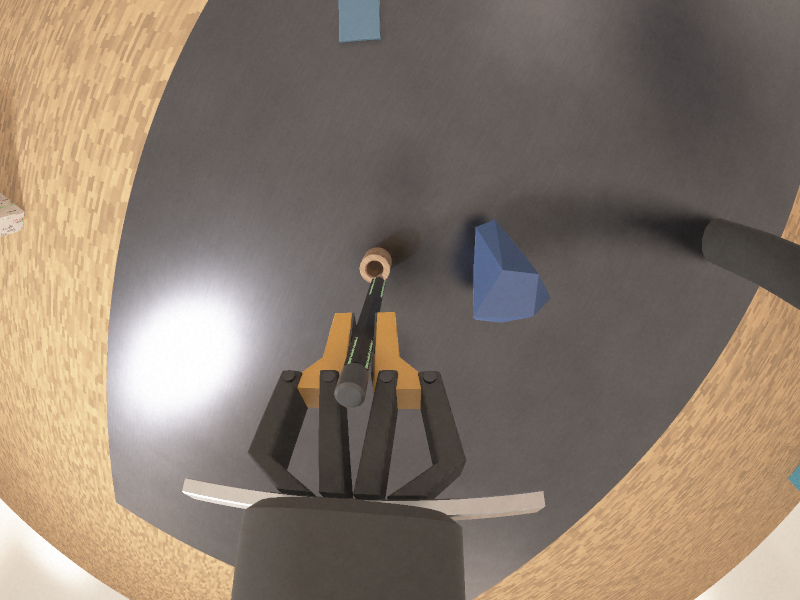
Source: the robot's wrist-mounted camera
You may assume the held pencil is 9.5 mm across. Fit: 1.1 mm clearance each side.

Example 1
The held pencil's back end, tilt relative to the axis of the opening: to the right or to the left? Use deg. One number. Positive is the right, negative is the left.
0

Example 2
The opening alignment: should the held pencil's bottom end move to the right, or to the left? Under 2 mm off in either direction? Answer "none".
Left

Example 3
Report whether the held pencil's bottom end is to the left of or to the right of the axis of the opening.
Right

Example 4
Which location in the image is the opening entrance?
(374, 269)

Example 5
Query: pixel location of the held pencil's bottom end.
(380, 274)

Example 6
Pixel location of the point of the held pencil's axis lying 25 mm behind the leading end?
(377, 285)

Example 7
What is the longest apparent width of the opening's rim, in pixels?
17

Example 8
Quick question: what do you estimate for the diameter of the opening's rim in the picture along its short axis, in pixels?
17

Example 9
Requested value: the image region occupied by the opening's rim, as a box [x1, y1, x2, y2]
[366, 260, 383, 277]

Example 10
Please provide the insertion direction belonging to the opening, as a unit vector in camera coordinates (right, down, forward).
[0.02, -0.33, 0.94]

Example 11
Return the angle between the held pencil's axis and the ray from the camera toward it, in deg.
16

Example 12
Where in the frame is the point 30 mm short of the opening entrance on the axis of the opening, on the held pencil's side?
(370, 281)

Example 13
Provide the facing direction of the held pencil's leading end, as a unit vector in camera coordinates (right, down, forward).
[0.02, -0.33, 0.94]

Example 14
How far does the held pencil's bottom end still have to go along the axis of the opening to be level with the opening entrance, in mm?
Can't tell exactly at this size: probably 0 to 14 mm. A closer look would help.

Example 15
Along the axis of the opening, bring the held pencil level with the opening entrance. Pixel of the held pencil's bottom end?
(381, 270)
